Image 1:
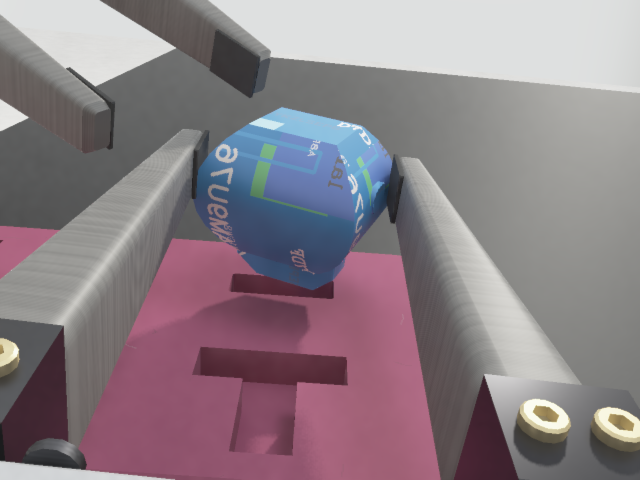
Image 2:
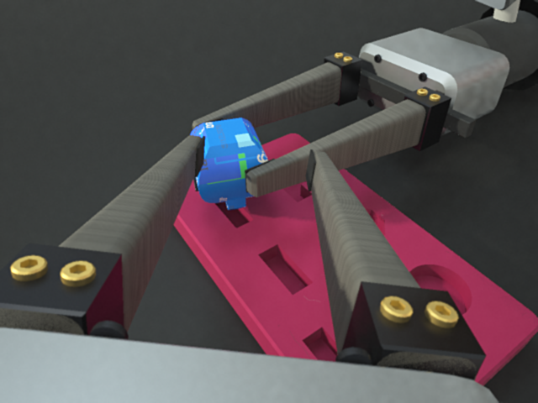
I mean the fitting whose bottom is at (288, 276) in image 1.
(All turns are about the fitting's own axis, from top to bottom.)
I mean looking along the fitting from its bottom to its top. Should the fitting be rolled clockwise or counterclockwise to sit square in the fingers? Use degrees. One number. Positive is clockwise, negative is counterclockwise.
20
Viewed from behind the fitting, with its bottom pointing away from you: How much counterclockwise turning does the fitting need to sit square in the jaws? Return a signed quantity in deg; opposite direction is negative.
20
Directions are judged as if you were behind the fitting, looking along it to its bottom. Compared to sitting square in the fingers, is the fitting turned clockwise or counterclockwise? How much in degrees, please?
20 degrees clockwise
